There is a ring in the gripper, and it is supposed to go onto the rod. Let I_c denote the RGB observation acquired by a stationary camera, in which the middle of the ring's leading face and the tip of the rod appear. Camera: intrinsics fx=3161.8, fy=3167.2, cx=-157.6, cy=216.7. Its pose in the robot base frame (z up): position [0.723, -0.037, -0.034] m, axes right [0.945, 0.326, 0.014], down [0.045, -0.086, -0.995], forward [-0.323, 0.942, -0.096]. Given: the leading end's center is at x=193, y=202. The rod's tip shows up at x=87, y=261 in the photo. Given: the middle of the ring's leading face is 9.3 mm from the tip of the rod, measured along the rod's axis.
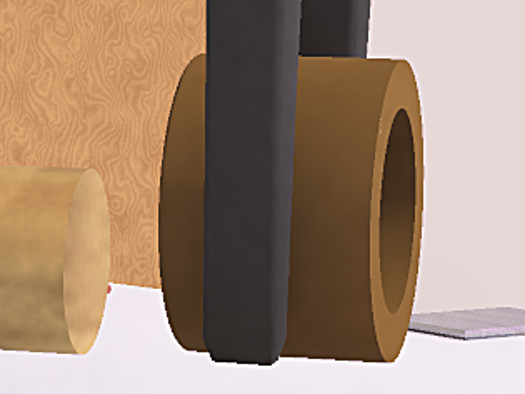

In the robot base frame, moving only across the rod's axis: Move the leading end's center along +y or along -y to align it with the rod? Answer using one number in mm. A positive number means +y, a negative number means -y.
+0.3

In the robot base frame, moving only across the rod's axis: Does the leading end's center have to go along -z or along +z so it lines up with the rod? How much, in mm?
-z, 5.6 mm

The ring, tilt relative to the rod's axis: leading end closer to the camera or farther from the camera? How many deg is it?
farther, 1°

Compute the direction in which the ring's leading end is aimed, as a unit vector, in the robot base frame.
[-1.00, 0.01, 0.00]

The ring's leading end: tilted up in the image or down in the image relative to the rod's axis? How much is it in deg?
0°

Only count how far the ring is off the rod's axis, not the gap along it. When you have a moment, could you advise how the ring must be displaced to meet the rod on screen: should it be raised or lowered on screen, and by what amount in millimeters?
Lowered, 5.5 mm

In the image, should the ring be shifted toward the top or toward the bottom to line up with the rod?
Toward the bottom

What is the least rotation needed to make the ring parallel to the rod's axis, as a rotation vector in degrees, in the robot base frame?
[0, 0, 1]
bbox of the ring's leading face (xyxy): [157, 54, 227, 350]
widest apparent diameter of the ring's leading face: 297 px
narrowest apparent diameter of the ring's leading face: 69 px
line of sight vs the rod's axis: 76°
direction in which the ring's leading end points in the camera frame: [-0.94, -0.04, 0.34]
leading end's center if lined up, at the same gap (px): x=193, y=267
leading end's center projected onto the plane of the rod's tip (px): x=87, y=197
